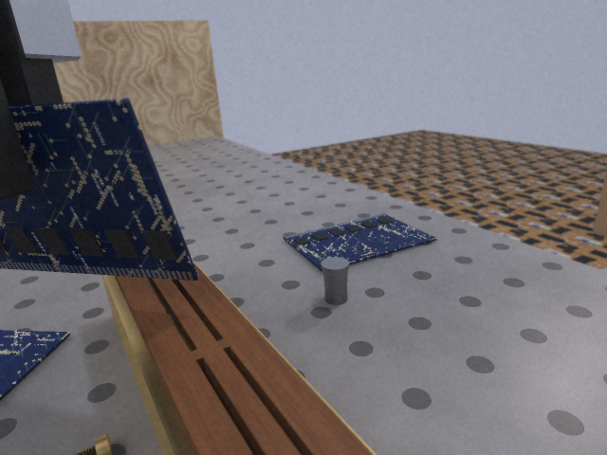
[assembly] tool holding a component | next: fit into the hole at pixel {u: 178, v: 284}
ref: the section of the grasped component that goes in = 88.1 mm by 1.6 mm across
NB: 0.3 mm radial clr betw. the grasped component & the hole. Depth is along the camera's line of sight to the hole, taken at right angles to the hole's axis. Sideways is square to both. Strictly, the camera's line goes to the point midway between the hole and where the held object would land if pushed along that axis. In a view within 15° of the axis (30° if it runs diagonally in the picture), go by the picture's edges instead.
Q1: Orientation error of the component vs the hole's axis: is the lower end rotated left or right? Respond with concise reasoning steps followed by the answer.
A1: Lower end at (90, 272)
30 mm back along its center line: (49, 203)
If it were straight, that would be at (67, 194)
The difference has a component of 18.9 px left
At about 3.47 px/mm, that's 18.9 / 3.47 = 5.4 mm
Its upper end leans asin(5.4 / 30) = 10° that way, so its lower end points right
Answer: Right

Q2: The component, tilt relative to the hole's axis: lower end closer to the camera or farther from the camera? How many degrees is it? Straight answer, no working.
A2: Farther, 11°

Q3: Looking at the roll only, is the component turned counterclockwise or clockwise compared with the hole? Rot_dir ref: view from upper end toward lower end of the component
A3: Counterclockwise

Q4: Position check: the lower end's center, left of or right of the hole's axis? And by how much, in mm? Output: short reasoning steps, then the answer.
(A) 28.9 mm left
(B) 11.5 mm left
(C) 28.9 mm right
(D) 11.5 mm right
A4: Lower end at (90, 272), hole at (178, 284)
Gap along the axis ≈ 11.5 mm
Pushed straight in, it lands at (97, 300)
Its miss has a component of 81.7 px left
Scale that way ≈ 2.83 px/mm
Offset = 81.7 / 2.83 = 28.9 mm
Answer: A
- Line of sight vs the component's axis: 59°
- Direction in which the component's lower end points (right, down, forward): [0.14, 0.81, 0.58]
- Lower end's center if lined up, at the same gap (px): (172, 257)
